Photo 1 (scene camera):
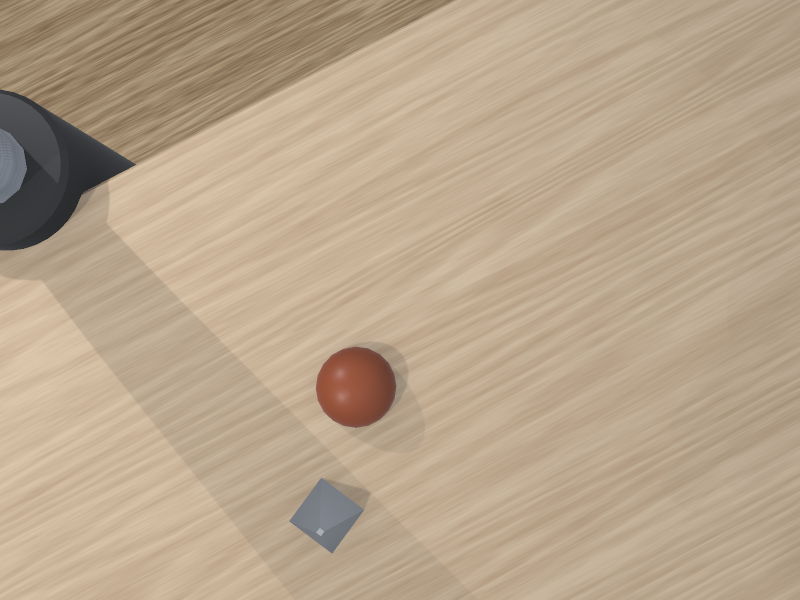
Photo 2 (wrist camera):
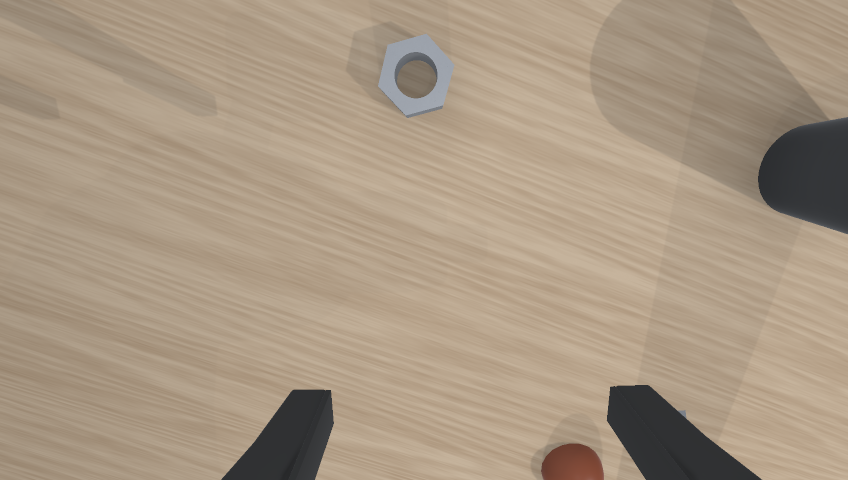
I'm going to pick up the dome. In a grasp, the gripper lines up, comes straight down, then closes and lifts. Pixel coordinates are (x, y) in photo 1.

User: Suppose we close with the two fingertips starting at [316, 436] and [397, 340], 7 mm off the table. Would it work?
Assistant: Yes.
